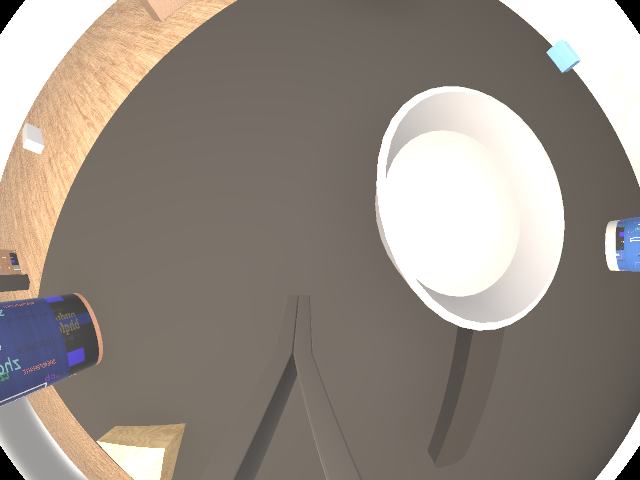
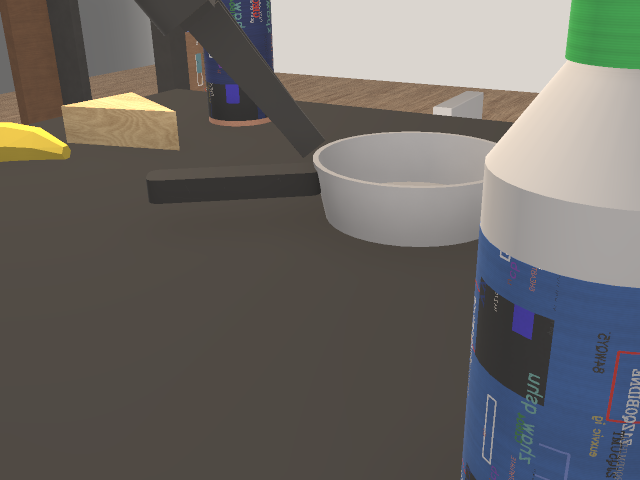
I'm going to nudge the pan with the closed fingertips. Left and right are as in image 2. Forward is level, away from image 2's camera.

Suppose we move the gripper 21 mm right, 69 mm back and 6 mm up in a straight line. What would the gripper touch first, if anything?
The pan
